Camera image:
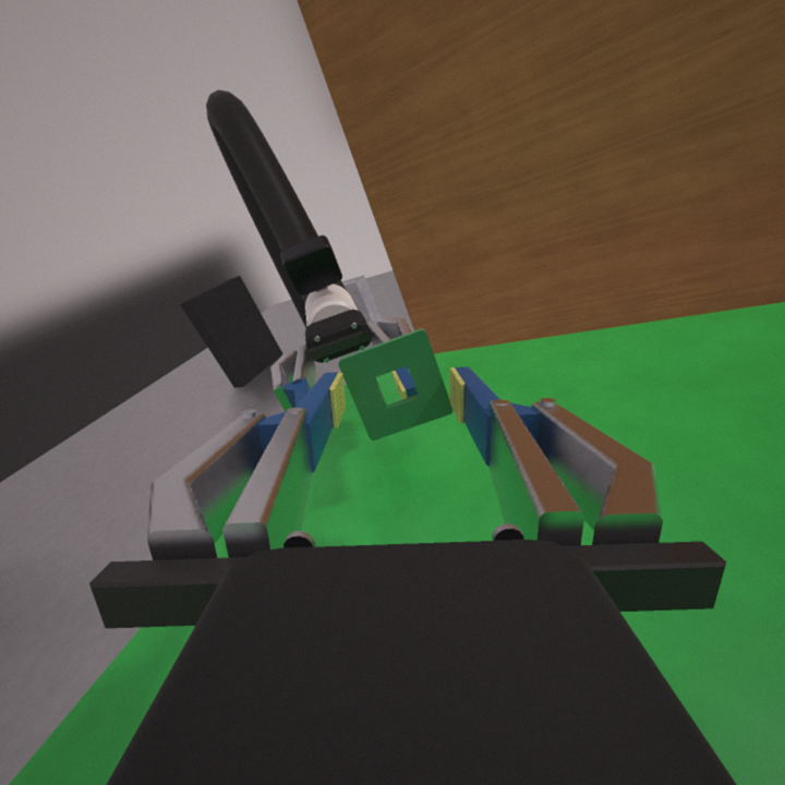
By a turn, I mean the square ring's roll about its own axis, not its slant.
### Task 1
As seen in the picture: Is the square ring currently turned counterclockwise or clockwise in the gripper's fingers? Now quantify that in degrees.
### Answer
18° counterclockwise
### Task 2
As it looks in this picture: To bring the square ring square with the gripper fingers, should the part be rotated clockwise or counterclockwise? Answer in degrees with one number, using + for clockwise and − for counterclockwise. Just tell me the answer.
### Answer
18
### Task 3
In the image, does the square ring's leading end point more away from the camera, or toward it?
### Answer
away
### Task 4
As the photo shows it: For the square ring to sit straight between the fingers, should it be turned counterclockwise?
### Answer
no
